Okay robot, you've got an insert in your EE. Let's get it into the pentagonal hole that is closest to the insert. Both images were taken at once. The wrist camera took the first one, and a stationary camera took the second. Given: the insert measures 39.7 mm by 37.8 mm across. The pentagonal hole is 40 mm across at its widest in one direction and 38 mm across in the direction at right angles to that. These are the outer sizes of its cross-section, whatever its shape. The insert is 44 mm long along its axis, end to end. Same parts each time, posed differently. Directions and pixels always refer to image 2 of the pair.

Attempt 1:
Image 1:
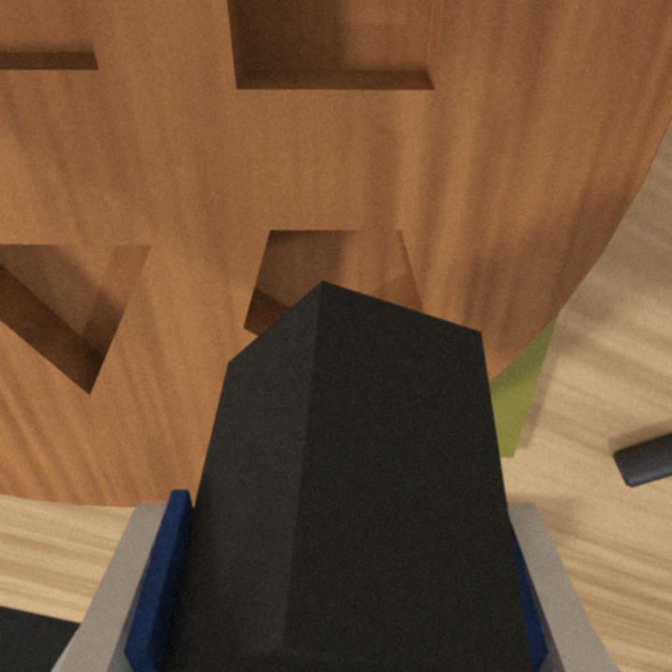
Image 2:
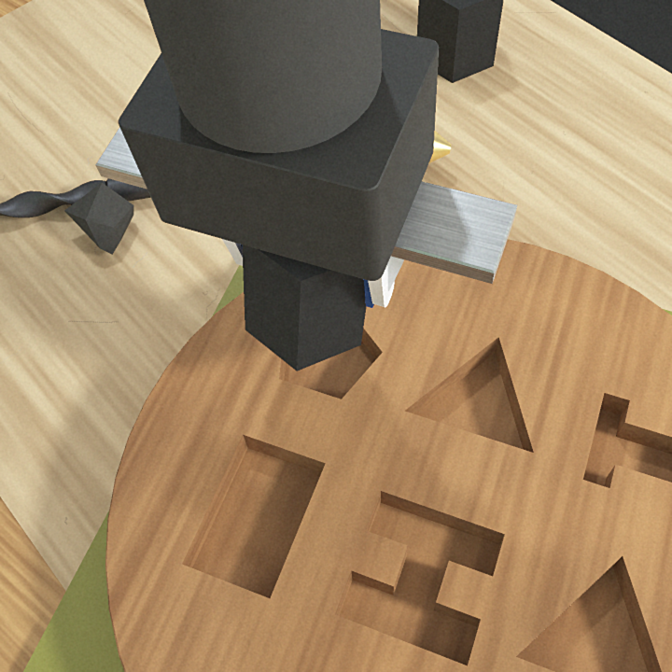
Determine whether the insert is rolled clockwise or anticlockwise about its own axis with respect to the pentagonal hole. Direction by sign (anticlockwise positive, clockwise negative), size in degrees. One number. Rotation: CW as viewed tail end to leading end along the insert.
-22
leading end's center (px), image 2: [305, 323]
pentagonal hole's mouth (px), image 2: [326, 350]

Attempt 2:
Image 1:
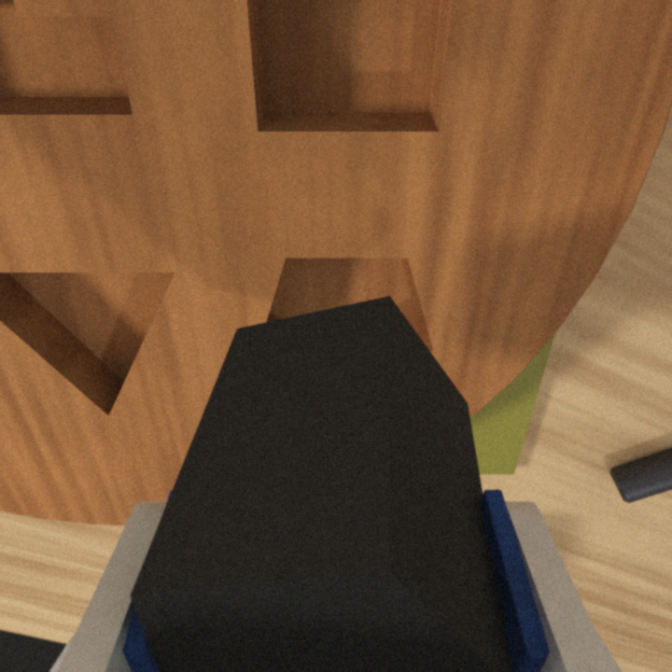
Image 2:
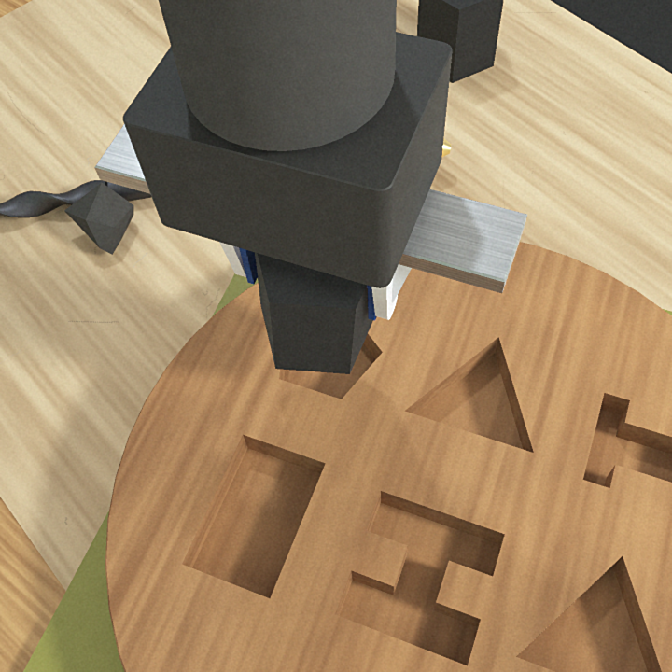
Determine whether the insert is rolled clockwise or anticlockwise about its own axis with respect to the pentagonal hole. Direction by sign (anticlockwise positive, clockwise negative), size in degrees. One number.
17
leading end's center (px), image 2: [316, 326]
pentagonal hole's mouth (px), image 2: [326, 350]

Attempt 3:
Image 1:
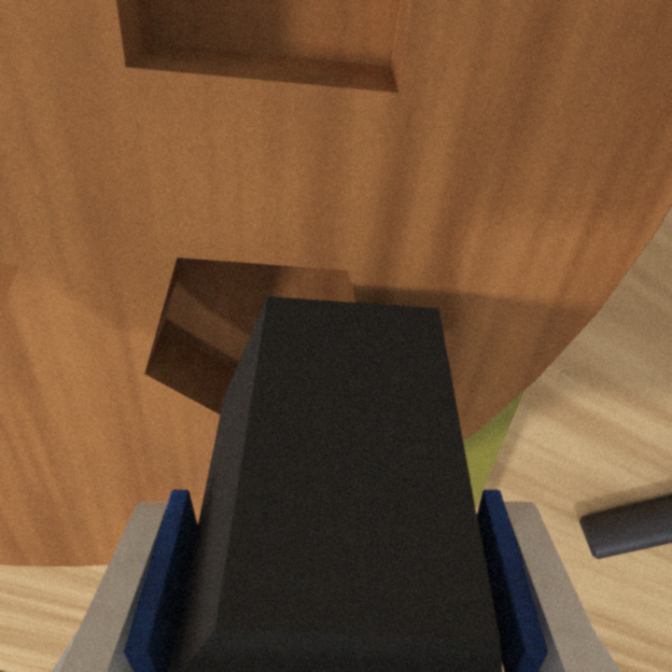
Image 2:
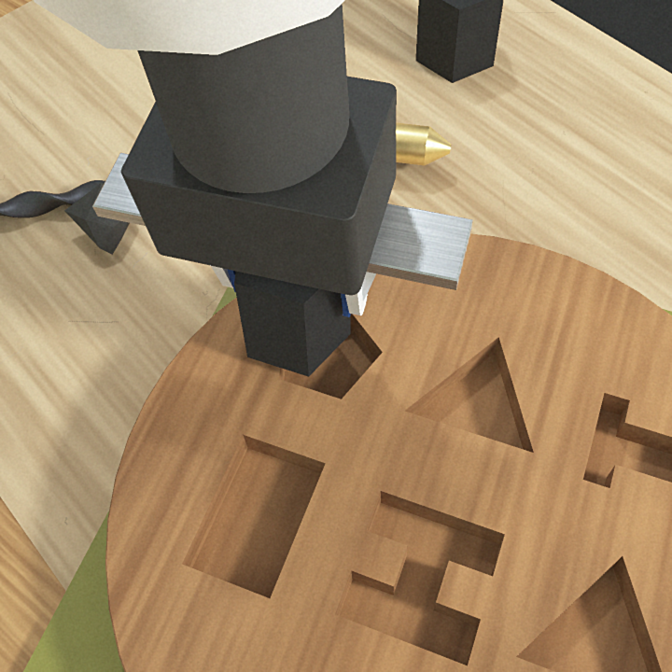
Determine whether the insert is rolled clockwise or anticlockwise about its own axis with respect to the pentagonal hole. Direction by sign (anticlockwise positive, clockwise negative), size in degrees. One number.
0
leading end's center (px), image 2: [295, 332]
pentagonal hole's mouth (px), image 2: [326, 350]

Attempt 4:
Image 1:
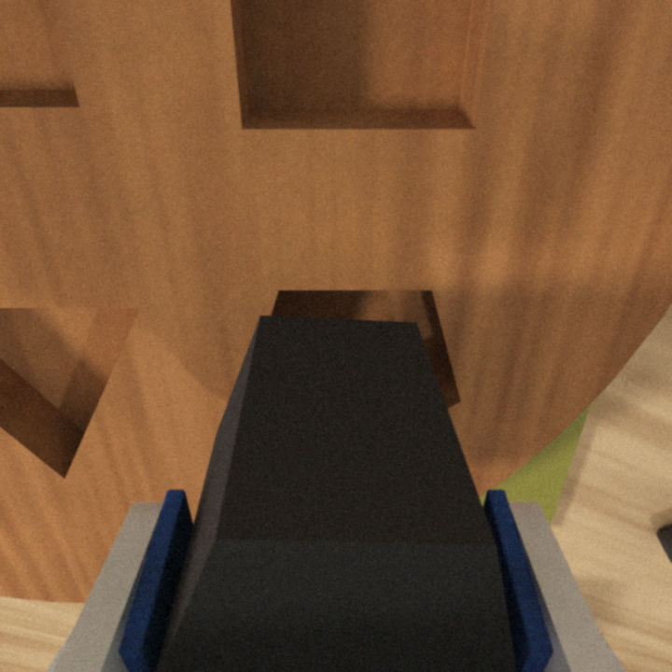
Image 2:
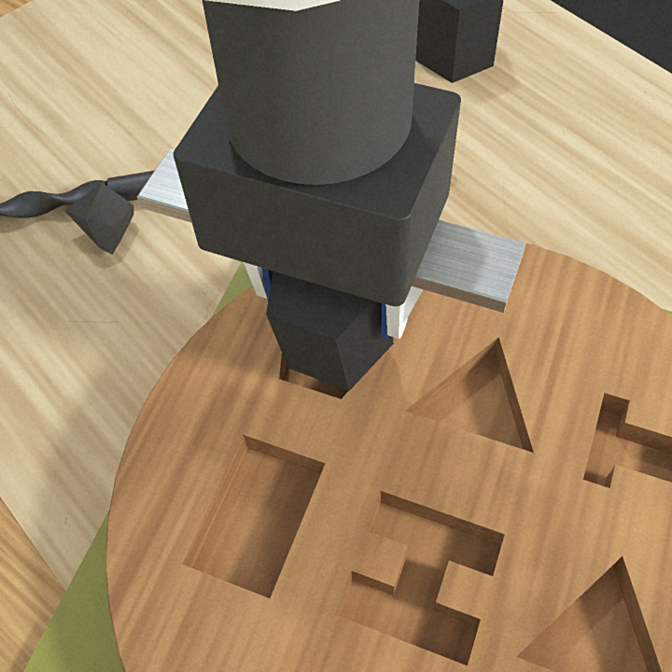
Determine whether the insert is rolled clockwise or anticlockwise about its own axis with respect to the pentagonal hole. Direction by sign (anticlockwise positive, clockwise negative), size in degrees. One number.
-4
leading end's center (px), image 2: [337, 340]
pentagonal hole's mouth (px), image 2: [326, 350]
